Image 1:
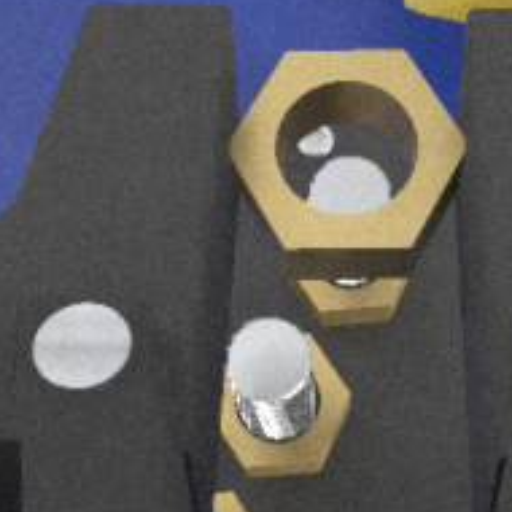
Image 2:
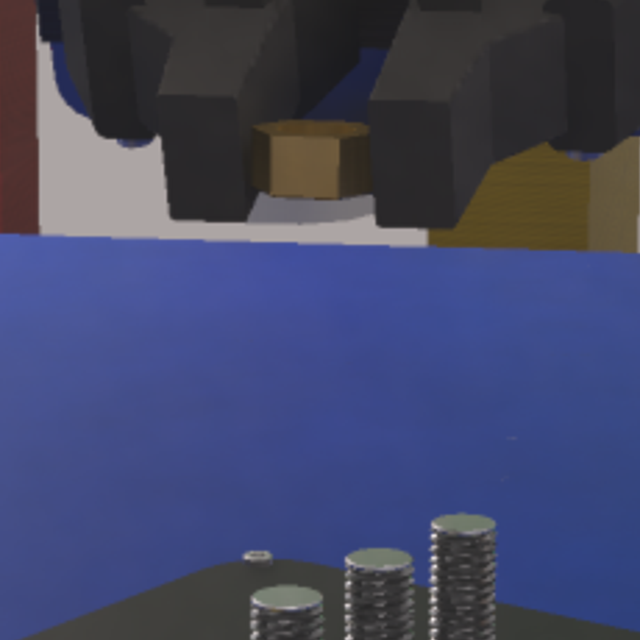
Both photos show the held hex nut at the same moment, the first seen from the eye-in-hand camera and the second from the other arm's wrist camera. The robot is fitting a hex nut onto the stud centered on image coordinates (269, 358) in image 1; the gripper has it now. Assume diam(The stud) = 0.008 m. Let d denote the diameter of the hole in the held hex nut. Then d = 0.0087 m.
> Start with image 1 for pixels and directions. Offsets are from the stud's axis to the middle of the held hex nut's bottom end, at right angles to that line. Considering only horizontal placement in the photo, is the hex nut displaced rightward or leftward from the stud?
It's displaced rightward.
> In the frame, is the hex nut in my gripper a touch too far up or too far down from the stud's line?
up
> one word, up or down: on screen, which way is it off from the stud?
up
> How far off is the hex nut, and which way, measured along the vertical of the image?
2 mm toward the top
